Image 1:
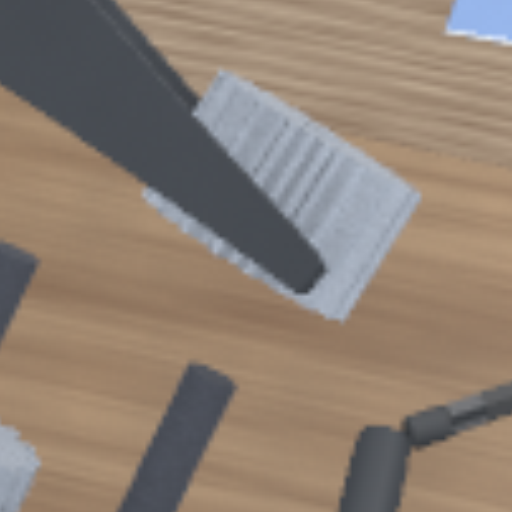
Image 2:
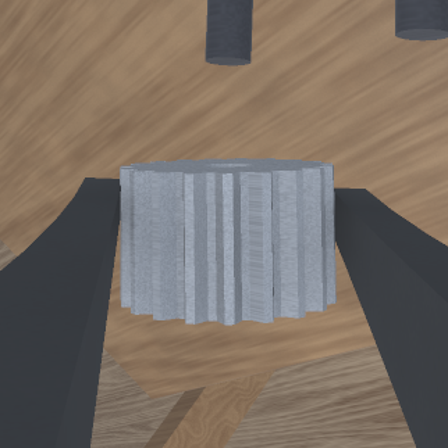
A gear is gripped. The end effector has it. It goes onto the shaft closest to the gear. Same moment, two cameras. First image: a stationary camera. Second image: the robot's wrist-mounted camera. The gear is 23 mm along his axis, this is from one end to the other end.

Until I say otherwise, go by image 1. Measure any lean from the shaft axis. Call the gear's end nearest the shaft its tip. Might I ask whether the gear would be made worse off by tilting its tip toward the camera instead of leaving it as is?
Yes
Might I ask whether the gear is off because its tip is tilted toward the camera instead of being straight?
Yes
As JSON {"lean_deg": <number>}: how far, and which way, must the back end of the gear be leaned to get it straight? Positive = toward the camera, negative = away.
{"lean_deg": 5}
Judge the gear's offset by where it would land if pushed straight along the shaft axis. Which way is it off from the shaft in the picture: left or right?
Left
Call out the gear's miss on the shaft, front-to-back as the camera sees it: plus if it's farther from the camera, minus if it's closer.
-1 mm
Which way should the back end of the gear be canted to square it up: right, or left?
It should be canted left.
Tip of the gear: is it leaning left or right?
Left.
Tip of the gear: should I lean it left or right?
Right.
